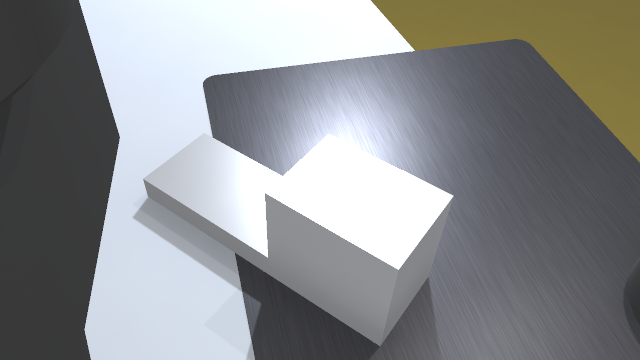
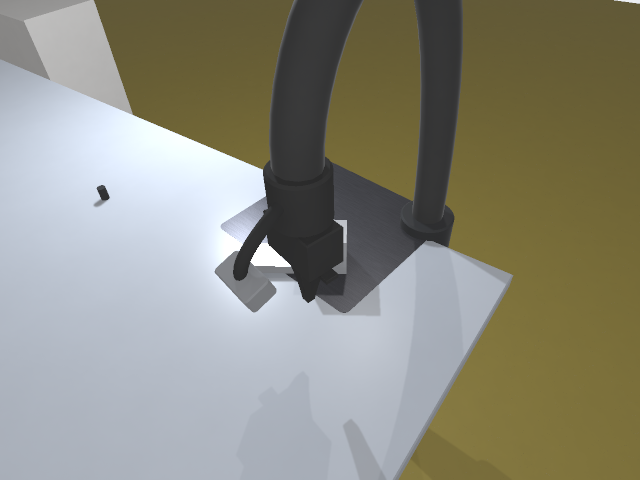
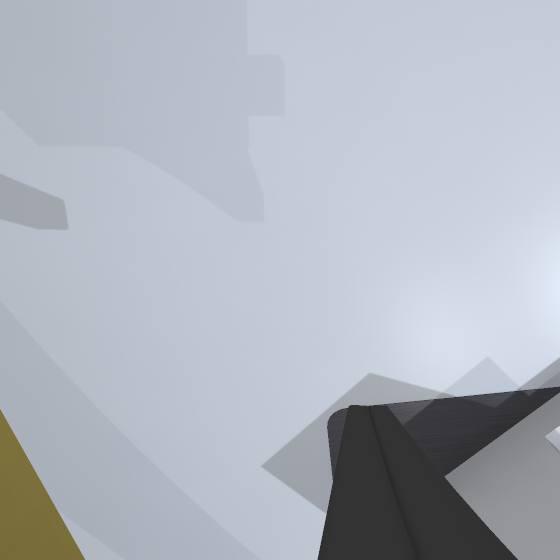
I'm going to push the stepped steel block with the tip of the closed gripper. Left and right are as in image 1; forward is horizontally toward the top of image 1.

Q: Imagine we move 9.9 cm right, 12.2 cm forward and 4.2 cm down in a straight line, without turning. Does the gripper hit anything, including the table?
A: Yes
